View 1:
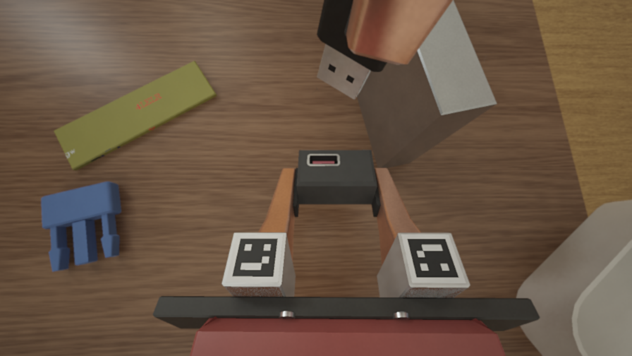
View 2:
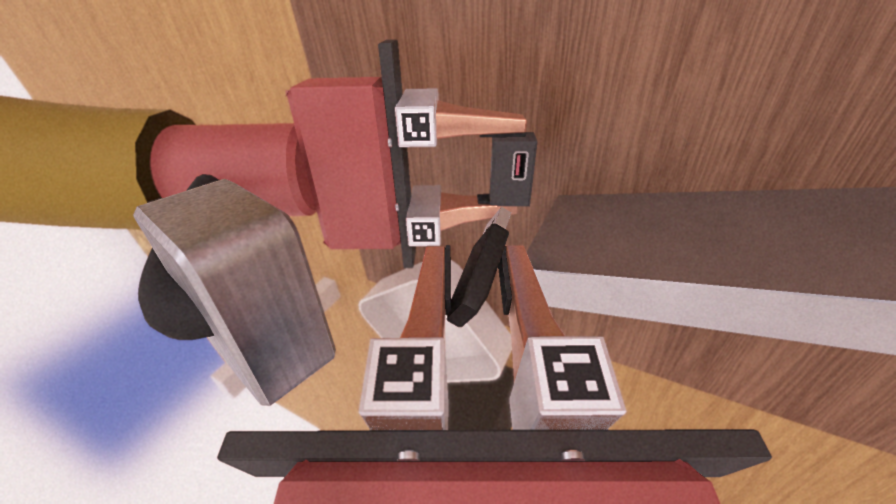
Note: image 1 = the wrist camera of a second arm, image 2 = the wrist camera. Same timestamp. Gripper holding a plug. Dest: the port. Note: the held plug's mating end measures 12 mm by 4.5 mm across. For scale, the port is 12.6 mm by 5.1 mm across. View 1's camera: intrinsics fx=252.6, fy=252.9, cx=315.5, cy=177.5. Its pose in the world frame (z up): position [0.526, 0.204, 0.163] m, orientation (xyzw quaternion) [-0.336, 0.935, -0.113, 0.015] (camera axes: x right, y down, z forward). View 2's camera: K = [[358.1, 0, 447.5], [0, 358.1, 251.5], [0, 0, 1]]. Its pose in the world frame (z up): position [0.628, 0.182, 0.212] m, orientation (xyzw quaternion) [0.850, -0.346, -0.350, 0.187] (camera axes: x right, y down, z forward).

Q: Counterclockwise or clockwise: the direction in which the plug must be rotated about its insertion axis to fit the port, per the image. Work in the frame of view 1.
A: counterclockwise

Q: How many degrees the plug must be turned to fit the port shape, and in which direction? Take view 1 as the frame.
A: 28° counterclockwise

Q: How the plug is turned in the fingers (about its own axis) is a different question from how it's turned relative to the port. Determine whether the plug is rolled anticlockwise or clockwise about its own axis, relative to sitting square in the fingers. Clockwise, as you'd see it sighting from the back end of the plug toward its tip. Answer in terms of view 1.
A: clockwise

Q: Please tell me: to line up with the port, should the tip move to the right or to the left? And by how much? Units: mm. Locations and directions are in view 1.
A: 4.3 mm left

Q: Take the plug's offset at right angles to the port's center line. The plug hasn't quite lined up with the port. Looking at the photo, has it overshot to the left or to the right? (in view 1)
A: It has overshot to the right.

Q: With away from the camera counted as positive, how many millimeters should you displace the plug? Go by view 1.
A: 11.5 mm

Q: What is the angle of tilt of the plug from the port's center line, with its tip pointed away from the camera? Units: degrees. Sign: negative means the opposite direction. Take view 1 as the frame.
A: 15

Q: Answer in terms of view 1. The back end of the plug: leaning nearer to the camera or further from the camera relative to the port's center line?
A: nearer

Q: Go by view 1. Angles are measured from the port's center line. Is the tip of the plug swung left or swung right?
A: It's swung left.

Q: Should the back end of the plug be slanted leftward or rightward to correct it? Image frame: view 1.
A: It should be slanted leftward.
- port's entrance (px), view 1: (323, 159)
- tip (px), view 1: (339, 83)
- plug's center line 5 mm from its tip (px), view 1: (344, 70)
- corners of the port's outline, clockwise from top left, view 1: (309, 155), (337, 155), (337, 164), (309, 164)
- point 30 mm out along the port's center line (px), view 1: (324, 104)
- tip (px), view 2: (498, 218)
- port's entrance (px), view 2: (519, 166)
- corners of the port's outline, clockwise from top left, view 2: (515, 153), (526, 153), (524, 178), (513, 178)
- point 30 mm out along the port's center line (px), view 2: (526, 192)
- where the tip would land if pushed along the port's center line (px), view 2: (495, 173)
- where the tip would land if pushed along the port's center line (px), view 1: (332, 181)
